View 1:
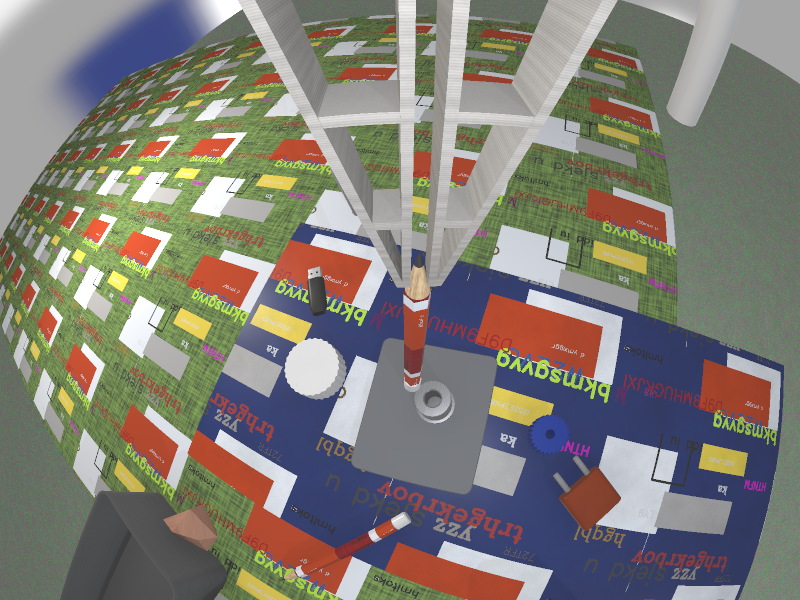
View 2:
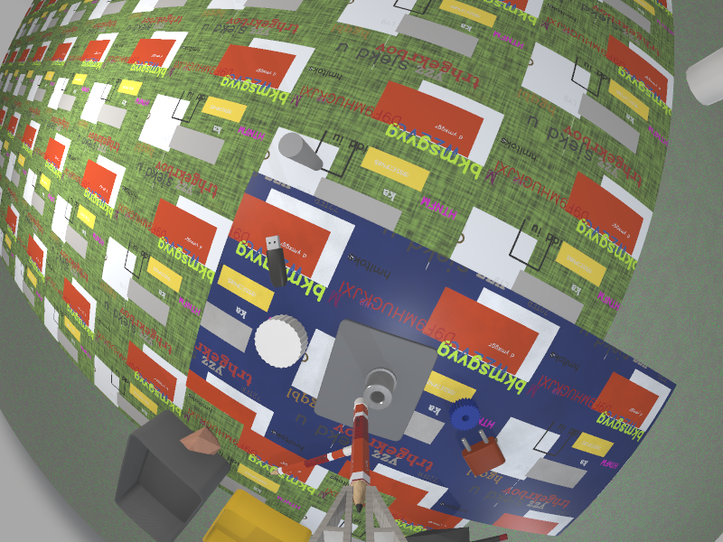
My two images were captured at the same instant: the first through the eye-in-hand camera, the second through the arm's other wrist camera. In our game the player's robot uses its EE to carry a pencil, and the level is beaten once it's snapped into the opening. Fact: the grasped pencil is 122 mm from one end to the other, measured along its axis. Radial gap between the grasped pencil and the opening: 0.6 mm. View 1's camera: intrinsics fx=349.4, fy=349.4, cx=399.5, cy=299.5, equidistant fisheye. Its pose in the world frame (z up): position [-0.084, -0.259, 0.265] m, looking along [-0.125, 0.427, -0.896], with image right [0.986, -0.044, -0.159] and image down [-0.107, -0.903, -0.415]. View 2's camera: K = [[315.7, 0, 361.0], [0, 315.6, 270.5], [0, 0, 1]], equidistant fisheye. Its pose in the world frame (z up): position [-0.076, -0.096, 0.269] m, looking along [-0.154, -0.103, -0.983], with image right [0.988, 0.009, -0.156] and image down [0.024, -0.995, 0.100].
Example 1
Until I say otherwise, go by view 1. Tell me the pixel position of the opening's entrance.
[432, 398]
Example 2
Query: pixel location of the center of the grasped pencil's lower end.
[412, 384]
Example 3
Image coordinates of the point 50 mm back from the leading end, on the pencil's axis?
[414, 352]
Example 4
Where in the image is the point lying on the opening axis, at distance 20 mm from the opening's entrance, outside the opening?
[430, 393]
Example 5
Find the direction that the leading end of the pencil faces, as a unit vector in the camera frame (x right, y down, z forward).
[0.01, 0.53, 0.85]
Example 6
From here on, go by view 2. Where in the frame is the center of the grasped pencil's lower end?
[360, 402]
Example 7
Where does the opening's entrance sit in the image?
[377, 397]
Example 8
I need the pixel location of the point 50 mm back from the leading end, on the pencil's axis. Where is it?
[360, 434]
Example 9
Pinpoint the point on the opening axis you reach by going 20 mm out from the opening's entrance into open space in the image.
[374, 409]
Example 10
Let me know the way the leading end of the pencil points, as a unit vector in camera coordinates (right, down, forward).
[0.00, 0.01, 1.00]
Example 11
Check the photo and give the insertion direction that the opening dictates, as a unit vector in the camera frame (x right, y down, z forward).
[0.16, -0.10, 0.98]
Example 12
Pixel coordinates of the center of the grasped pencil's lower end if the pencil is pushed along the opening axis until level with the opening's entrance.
[365, 390]
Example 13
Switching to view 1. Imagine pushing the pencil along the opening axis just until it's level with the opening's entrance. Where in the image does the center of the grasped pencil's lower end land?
[416, 390]
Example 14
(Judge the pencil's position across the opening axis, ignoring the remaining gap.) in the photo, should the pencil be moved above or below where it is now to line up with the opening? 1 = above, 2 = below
2
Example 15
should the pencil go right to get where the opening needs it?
yes
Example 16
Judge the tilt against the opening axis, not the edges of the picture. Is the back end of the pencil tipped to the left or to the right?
right
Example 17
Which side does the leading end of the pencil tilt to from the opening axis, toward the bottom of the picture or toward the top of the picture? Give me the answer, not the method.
down
